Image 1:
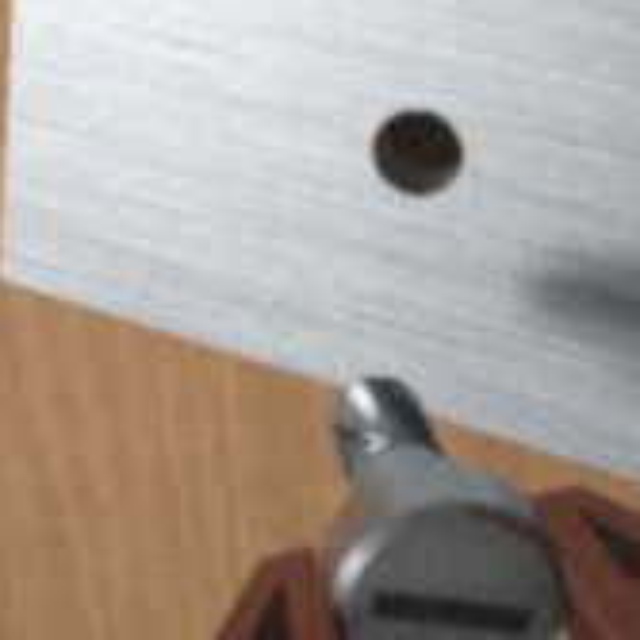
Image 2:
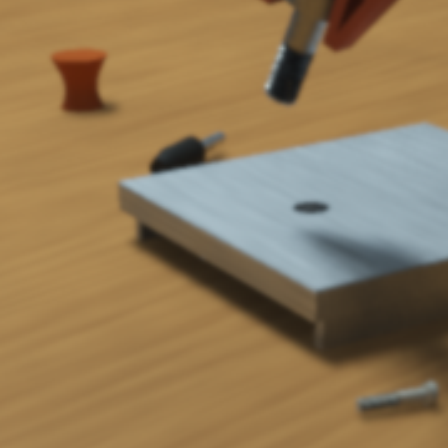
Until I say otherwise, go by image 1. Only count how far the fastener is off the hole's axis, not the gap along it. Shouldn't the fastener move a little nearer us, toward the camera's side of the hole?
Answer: Yes

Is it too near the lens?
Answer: No

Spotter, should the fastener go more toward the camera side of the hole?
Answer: Yes

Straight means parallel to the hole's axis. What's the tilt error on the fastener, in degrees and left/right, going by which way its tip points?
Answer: 19° left

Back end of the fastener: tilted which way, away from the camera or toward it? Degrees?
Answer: Toward the camera, 15°

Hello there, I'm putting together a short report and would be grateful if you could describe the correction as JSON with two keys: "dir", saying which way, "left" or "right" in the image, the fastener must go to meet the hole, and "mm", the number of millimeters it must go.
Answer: {"dir": "left", "mm": 7.7}
